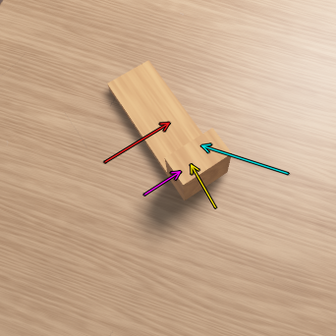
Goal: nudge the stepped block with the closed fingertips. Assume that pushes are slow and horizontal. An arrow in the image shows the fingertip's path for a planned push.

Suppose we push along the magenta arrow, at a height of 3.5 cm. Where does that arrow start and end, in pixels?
From [144, 194] to [179, 171]

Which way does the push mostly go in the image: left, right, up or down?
right

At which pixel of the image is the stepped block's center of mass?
[178, 141]

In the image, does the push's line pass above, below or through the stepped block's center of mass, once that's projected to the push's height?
Below it

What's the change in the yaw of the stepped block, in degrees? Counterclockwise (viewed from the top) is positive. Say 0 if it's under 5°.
8
